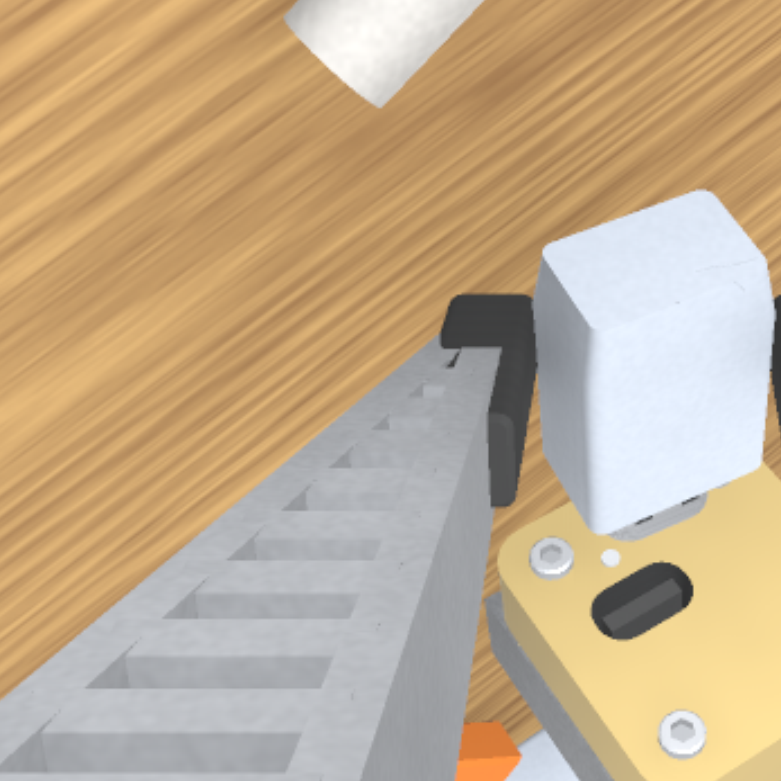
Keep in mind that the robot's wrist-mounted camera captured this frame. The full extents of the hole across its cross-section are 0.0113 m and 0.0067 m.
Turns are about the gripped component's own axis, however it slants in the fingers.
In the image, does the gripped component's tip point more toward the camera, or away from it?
Away

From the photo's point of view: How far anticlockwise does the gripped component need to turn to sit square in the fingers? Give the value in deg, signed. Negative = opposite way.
-27.9
